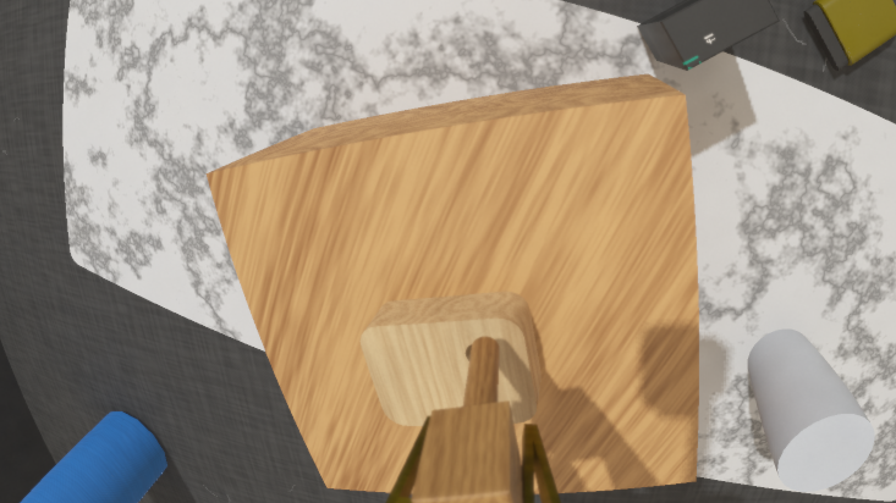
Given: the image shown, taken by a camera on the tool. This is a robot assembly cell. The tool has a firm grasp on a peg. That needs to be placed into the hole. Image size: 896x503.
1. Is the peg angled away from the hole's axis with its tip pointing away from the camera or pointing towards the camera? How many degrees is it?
9 degrees away
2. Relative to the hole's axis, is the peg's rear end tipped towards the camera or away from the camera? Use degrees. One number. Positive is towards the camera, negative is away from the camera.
9
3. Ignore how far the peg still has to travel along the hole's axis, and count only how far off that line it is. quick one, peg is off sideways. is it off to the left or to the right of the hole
to the right
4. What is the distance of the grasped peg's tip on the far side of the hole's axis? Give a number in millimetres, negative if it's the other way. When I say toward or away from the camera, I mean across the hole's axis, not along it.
-10.4
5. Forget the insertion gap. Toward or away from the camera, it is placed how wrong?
Too much toward the camera
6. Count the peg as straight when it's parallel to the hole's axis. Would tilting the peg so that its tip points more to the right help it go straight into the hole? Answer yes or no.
yes
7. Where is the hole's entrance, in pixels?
(478, 354)
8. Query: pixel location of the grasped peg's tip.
(485, 349)
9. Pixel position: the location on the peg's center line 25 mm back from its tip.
(481, 391)
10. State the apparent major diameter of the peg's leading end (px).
28
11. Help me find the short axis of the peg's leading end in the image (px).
25
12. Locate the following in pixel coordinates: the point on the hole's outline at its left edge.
(465, 350)
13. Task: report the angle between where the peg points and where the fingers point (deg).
16
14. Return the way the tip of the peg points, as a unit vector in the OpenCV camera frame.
[-0.01, -0.22, 0.98]
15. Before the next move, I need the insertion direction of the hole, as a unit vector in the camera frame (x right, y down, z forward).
[0.12, -0.33, 0.94]
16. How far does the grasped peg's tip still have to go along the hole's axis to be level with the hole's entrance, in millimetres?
11.0 mm
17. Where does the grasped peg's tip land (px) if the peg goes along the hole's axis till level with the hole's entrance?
(491, 330)
